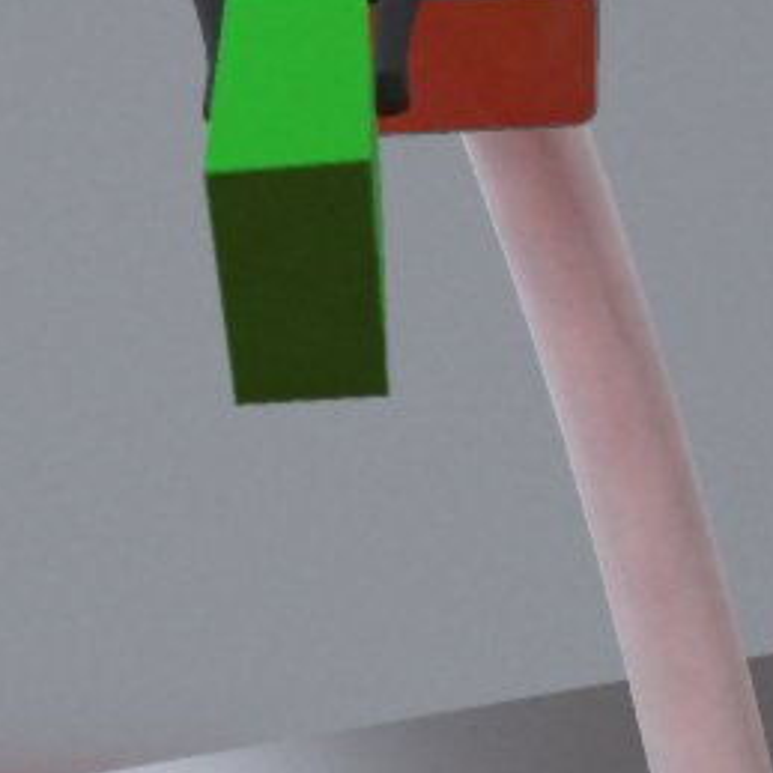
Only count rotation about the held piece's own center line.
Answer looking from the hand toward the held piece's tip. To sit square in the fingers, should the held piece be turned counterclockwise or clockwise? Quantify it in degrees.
Counterclockwise, 2.2°
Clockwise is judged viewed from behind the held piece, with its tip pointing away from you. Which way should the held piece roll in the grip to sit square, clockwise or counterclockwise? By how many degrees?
Counterclockwise, 2.2°
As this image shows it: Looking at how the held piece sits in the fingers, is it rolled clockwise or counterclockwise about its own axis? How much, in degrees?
Counterclockwise, 2.2°
